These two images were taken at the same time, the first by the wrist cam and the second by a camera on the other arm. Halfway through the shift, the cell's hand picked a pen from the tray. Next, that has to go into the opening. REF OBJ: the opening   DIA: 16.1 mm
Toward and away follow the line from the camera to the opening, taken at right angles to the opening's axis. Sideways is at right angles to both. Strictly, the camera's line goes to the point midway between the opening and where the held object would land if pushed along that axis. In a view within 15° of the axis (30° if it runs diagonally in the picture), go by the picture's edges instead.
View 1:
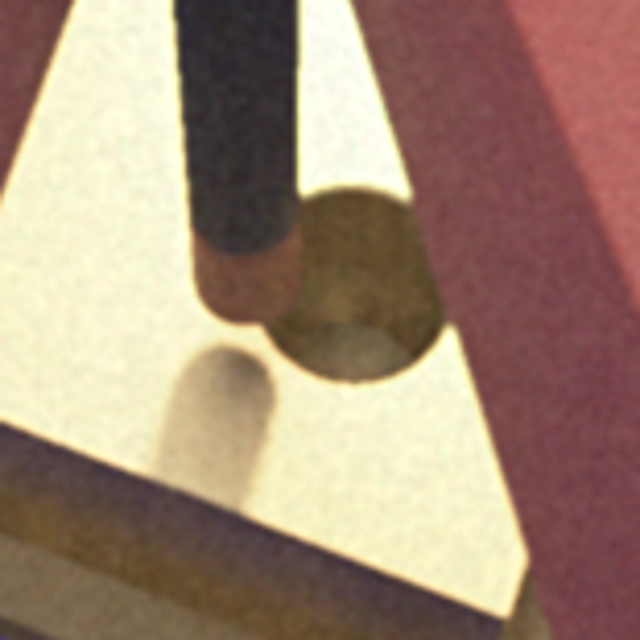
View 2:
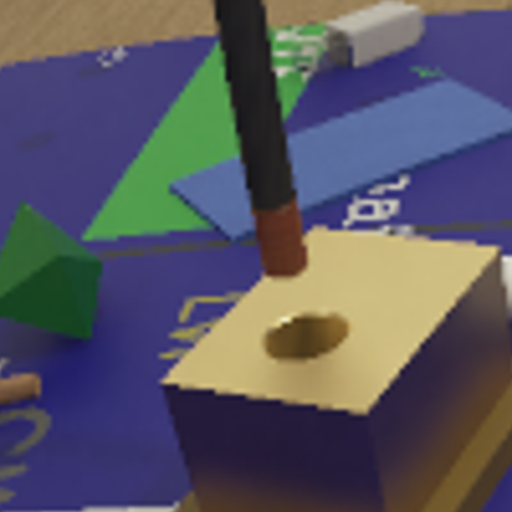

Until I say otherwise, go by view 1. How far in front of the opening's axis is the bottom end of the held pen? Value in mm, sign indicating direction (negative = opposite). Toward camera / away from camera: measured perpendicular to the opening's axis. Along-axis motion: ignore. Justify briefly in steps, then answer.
View 1: bottom at (246, 278), opening at (353, 281)
View 2: bottom at (287, 271), opening at (305, 335)
Let g be the gap along the axis, d the offset away from view 1's camera, and s the offset to the right in view 1
s ≈ -8.4 mm
In view 1 it looks -0.7 mm out along the axis: 0.37 g + 0.93 d + 0.05 s = -0.7
In view 2 it looks 12.4 mm out along the axis: 0.86 g - 0.17 d - 0.49 s = 12.4
Solving: g = 8.9 mm, d = -3.8 mm
Answer: 3.8

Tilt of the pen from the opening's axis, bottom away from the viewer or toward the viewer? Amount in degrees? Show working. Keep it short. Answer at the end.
If it were straight, the pen would be seen about 22° from end-on
It's seen about 22° from end-on
Its top leans 22 - 22 = 0°
Answer: 0 degrees
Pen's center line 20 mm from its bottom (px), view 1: (242, 170)
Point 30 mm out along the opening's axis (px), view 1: (369, 120)
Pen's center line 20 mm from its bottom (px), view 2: (268, 174)
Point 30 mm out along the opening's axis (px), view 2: (276, 190)
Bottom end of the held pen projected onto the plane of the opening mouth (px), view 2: (295, 311)
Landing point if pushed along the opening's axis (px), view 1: (245, 322)

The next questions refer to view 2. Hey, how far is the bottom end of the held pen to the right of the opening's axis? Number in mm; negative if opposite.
-0.9

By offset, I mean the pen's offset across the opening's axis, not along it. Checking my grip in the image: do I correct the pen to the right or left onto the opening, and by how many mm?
Right, 0.9 mm
